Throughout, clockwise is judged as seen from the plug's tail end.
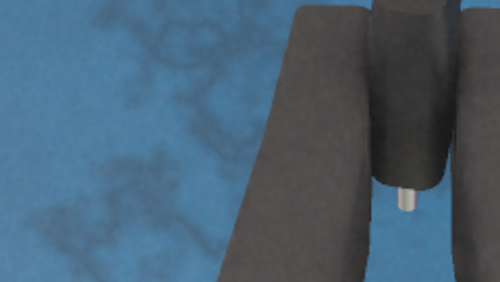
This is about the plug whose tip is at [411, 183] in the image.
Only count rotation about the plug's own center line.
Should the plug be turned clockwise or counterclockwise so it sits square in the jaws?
counterclockwise
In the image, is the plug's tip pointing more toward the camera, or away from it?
away
